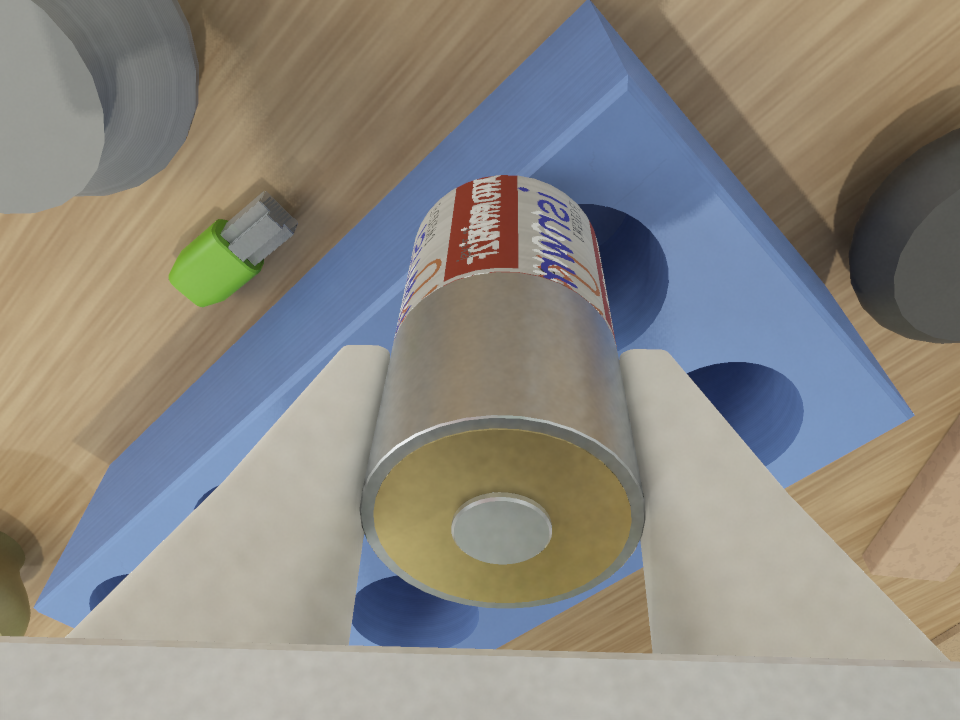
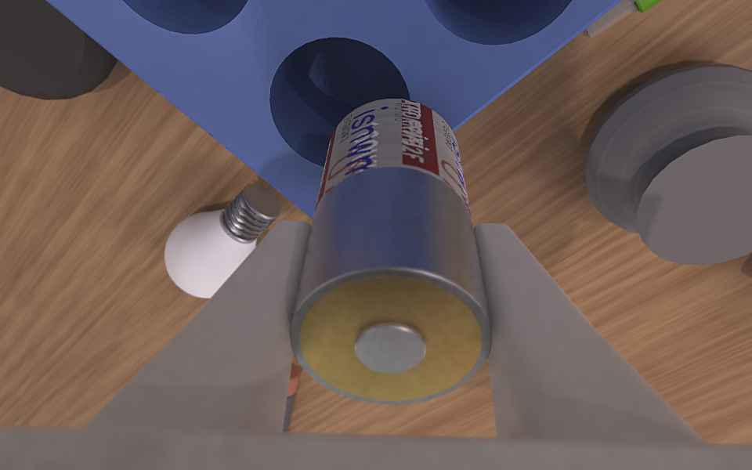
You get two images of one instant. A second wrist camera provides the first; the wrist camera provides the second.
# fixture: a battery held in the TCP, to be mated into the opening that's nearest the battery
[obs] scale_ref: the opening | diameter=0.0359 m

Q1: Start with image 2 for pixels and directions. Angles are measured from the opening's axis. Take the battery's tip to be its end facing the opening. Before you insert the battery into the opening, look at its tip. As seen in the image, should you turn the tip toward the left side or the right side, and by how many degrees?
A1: The right side, 2 degrees

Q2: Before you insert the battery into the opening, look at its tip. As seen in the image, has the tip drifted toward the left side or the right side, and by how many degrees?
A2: The left side, 2 degrees

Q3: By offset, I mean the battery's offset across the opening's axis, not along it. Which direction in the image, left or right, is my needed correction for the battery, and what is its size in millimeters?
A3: Left, 15.5 mm

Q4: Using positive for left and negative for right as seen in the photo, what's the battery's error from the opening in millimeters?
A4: -15.5 mm

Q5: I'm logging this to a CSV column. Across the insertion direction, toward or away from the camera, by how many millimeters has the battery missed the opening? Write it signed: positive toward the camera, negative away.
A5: -7.6
